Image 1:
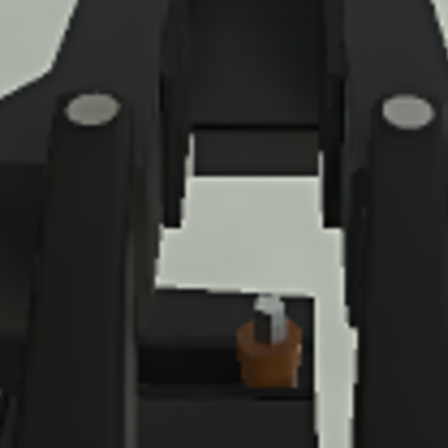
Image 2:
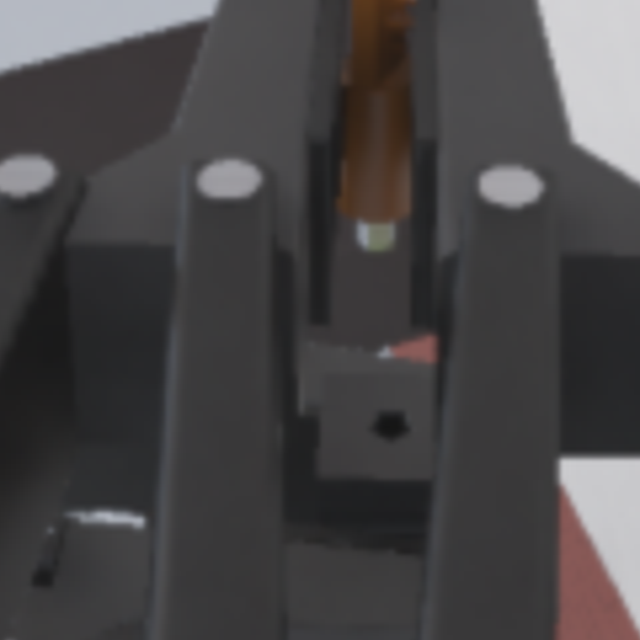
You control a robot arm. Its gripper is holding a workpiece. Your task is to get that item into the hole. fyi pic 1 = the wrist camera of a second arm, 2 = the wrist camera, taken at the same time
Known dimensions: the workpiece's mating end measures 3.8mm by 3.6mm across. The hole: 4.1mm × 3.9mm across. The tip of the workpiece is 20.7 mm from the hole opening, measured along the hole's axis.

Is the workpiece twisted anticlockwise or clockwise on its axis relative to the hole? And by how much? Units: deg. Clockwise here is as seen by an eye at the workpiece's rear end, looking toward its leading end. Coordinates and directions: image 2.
Unclear from this view: probably between 47° clockwise and 14° clockwise. A closer look or another angle would help.
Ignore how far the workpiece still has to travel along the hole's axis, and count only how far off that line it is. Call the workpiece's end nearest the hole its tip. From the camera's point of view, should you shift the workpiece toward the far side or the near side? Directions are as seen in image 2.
The near side
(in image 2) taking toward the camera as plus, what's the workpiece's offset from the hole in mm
-1.8 mm
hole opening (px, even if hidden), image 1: [256, 142]
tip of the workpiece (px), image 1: [269, 303]
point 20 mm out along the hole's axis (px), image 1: [254, 289]
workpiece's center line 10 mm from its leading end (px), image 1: [269, 374]
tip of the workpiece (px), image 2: [376, 240]
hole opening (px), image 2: [391, 424]
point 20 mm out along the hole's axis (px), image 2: [393, 258]
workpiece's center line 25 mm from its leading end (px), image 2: [379, 10]
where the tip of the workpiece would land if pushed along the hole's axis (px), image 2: [375, 411]
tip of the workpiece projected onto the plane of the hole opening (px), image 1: [270, 150]
